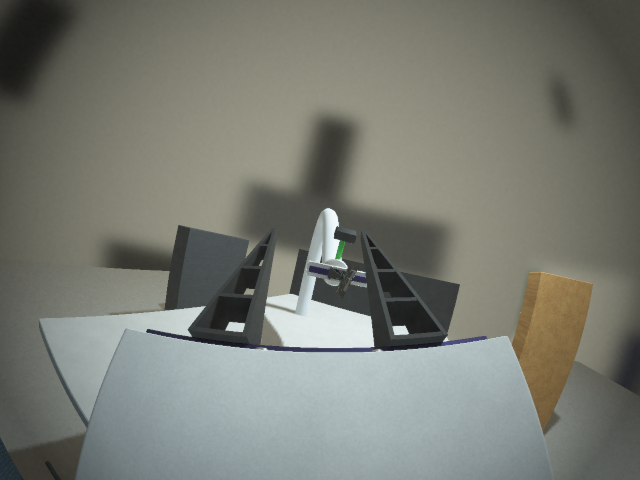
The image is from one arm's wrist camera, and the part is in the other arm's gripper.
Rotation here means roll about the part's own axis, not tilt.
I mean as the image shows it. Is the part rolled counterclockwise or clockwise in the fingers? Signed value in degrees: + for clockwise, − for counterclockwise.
+15
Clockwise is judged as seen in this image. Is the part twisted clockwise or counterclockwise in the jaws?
clockwise
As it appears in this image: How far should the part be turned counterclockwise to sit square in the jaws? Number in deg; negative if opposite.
+15
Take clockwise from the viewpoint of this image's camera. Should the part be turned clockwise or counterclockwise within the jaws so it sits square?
counterclockwise
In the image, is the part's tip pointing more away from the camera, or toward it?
toward
